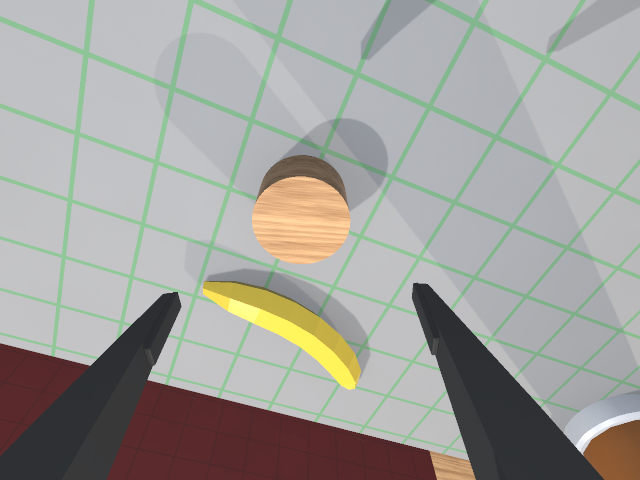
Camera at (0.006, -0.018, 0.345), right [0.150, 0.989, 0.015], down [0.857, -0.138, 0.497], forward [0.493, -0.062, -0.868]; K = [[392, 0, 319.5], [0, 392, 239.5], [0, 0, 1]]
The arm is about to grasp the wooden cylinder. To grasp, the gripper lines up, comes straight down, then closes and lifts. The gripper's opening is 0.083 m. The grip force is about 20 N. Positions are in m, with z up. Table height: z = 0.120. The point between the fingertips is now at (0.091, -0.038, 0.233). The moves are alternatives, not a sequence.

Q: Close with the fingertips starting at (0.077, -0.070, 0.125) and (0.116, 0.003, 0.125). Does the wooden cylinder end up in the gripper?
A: Yes

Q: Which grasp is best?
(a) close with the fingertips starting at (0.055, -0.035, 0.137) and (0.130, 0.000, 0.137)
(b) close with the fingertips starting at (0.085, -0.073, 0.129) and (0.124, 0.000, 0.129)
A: (b)

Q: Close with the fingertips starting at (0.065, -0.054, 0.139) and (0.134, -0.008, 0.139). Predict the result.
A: It's held firmly, and lifts cleanly.

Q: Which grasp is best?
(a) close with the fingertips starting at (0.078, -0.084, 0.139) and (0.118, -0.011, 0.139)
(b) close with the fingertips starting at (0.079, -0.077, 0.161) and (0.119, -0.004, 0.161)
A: (a)

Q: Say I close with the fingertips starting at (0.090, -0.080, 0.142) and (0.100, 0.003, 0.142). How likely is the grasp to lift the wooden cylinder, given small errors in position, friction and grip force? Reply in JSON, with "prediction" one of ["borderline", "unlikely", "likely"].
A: {"prediction": "likely"}

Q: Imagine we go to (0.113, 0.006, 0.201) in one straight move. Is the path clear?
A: Yes
